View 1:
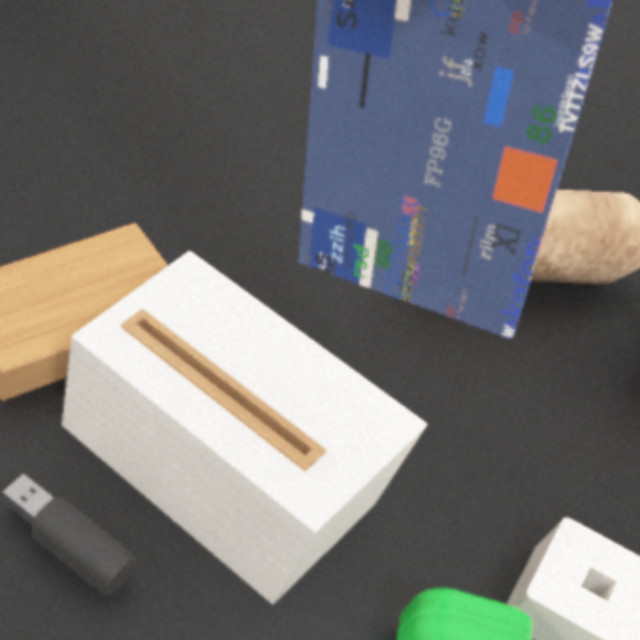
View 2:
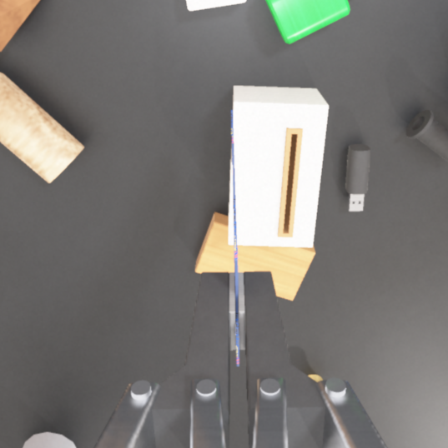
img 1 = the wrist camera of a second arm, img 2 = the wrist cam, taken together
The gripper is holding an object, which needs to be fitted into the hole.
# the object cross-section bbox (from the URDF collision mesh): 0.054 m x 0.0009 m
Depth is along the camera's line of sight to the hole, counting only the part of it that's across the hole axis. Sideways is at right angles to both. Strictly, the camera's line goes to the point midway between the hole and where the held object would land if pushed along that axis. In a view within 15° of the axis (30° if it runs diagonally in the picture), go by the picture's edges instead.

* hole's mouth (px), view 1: (221, 383)
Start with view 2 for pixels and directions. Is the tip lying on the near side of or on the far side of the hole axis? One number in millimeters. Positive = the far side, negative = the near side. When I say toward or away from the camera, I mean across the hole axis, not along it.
-27
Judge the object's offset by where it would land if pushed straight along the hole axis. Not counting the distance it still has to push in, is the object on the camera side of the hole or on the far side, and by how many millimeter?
On the camera side, 27 mm.
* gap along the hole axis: 26 mm
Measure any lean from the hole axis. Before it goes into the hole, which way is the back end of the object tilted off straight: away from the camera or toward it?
The back end is tilted 15° away from the camera.
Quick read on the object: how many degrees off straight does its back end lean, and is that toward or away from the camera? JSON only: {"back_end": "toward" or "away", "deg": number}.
{"back_end": "away", "deg": 15}
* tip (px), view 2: (233, 162)
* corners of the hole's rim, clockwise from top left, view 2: (291, 134), (297, 134), (288, 233), (283, 233)
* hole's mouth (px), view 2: (290, 185)
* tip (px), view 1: (399, 298)
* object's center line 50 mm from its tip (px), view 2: (235, 239)
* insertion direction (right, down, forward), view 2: [0.00, -0.39, 0.92]
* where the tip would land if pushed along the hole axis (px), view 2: (232, 144)
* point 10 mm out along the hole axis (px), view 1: (230, 356)
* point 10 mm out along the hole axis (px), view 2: (292, 193)
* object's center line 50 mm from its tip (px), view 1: (437, 79)
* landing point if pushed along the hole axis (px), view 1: (361, 370)
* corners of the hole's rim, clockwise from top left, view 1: (135, 322), (143, 317), (312, 448), (305, 454)
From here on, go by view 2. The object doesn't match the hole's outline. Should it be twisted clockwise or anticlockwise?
clockwise
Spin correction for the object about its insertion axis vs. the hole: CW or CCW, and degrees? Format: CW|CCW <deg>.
CW 3
